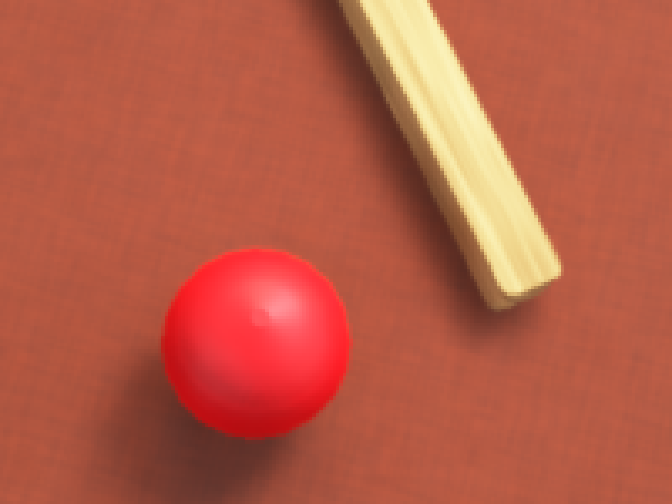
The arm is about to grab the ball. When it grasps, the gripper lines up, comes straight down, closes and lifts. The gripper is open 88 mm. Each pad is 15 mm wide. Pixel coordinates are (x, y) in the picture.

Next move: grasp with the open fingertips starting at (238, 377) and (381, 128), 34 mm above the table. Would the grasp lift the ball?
No
